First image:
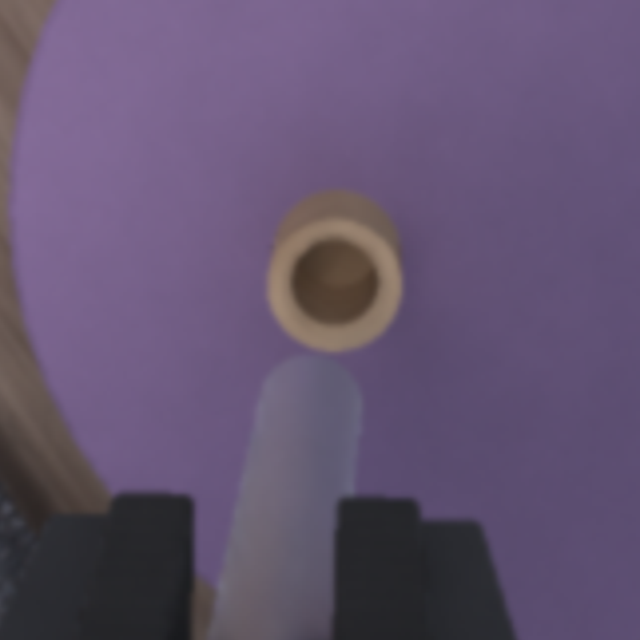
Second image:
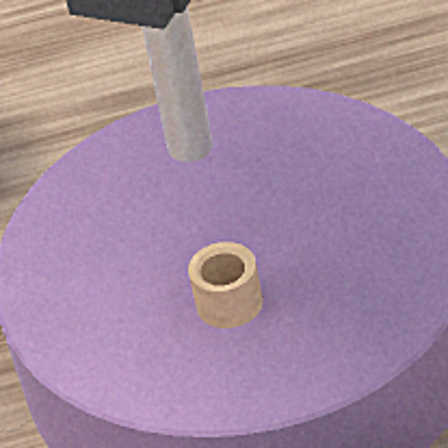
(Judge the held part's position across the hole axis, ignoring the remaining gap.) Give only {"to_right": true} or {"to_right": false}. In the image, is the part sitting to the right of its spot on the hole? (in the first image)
{"to_right": false}

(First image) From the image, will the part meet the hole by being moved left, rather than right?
No

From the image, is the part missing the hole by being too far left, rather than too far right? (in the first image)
Yes

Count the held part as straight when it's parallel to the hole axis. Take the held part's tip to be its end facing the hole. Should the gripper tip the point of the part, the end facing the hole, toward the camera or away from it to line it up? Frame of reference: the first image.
Away from it

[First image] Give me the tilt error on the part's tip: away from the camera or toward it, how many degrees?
Toward the camera, 1.8°

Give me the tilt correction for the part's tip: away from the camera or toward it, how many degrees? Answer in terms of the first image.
Away from the camera, 1.8°
